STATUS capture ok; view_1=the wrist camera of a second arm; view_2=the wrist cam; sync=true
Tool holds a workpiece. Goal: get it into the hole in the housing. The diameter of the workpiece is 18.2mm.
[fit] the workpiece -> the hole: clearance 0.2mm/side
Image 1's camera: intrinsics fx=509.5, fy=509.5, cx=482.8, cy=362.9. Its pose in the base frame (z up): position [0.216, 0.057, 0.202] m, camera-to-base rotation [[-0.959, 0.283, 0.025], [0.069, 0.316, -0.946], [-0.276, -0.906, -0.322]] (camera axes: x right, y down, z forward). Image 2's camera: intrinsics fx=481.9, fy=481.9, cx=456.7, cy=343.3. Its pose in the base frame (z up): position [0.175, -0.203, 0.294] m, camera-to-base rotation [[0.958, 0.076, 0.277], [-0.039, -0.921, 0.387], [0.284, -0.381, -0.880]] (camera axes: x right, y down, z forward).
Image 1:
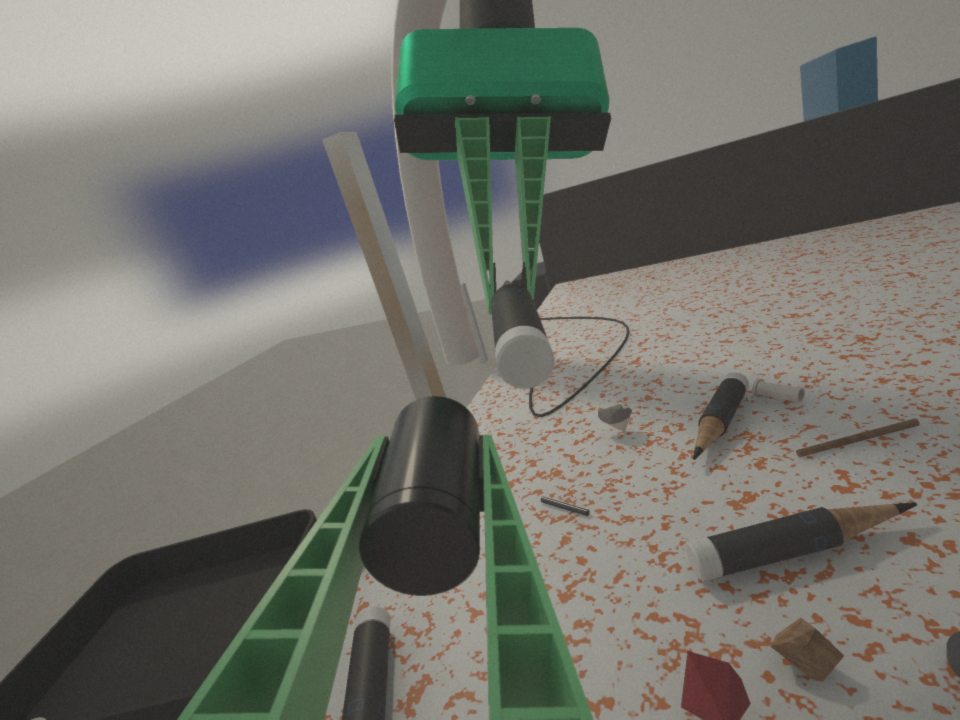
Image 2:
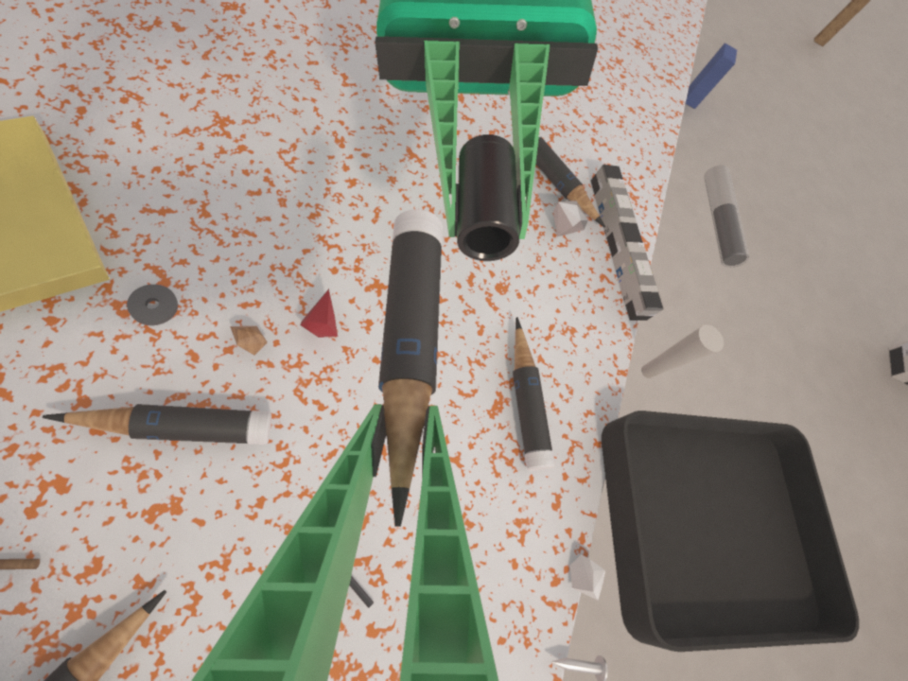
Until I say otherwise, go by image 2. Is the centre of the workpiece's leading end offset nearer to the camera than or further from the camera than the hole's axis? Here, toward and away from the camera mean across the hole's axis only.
Nearer
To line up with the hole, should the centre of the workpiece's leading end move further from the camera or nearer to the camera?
Further
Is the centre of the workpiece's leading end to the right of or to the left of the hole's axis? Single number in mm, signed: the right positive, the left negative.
-27.8
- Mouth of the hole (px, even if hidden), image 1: x=436, y=433
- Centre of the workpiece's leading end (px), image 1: x=525, y=363
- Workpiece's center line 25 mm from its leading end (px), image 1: x=519, y=336
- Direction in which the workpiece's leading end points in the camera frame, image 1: [0.01, 0.38, -0.92]
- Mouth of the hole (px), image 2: x=488, y=243
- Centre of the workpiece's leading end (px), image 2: x=418, y=224
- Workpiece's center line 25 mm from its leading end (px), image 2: x=414, y=279
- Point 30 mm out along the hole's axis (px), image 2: x=489, y=304
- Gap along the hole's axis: 8.0 mm
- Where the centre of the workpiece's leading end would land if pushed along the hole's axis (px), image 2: x=419, y=208
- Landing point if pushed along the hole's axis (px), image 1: x=528, y=373
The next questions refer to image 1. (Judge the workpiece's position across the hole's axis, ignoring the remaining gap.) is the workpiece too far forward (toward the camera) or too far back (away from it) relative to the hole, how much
too far forward, 19.7 mm
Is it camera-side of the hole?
Yes.
